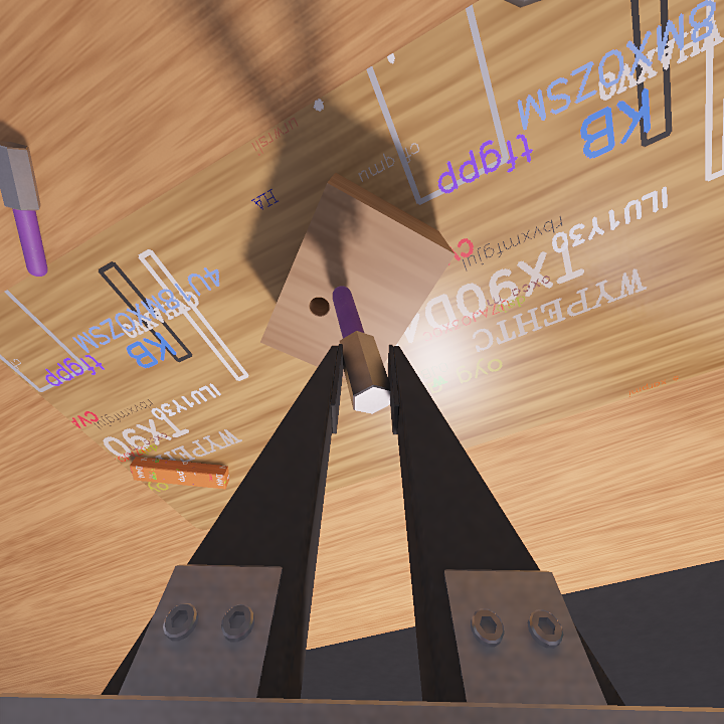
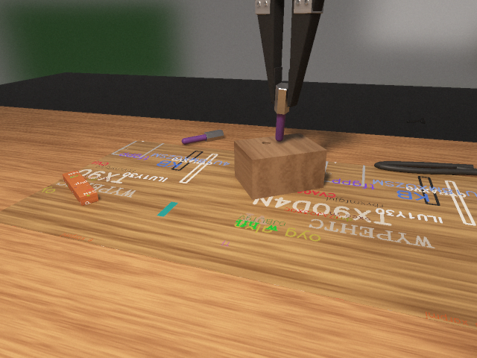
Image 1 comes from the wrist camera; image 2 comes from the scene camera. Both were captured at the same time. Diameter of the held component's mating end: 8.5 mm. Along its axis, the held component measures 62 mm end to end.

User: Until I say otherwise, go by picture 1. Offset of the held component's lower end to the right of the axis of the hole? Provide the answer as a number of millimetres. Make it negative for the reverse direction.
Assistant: 7.4
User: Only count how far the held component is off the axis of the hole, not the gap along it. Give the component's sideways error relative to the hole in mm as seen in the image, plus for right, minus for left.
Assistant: +7.4 mm
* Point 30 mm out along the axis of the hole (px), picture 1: (310, 338)
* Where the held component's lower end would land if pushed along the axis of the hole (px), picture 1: (340, 288)
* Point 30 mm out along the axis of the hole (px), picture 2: (267, 114)
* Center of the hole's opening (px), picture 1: (319, 306)
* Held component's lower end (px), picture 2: (279, 140)
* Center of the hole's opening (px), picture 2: (266, 142)
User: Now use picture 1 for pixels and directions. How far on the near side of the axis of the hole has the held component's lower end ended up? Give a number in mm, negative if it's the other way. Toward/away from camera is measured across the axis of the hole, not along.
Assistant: 10.8
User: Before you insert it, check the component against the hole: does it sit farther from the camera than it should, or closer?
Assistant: Closer
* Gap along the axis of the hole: 2.3 mm
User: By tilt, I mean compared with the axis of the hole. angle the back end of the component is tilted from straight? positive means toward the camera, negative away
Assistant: -9°
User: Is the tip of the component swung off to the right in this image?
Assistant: No.
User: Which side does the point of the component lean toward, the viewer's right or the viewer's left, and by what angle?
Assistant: The viewer's left, 15°
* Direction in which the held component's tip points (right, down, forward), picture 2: [0.01, 0.74, 0.68]
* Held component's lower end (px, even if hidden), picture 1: (340, 290)
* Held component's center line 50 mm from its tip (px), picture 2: (282, 97)
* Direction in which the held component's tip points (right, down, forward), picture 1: [-0.20, -0.69, 0.69]
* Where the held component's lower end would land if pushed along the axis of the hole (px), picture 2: (279, 142)
